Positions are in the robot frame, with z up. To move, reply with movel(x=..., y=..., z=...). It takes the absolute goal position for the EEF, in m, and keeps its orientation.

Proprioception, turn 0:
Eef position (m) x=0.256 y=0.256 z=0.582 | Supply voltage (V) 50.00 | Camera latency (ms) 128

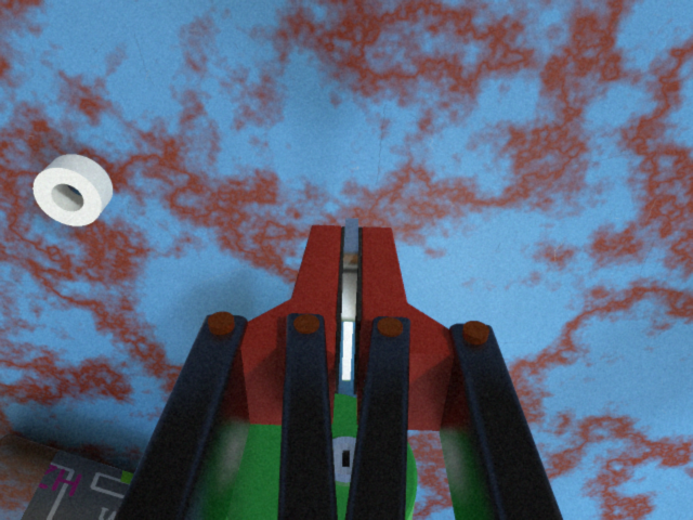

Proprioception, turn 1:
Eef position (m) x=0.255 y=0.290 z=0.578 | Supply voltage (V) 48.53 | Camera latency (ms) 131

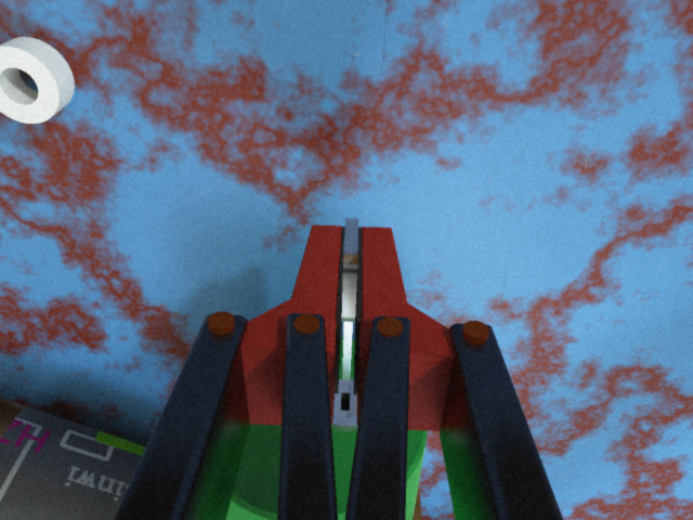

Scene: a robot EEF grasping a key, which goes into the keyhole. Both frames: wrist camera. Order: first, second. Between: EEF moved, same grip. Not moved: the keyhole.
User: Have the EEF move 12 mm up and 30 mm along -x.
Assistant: movel(x=0.225, y=0.290, z=0.590)
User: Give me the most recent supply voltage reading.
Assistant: 48.53 V
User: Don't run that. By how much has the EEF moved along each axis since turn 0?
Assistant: x=-0.001 y=0.034 z=-0.004
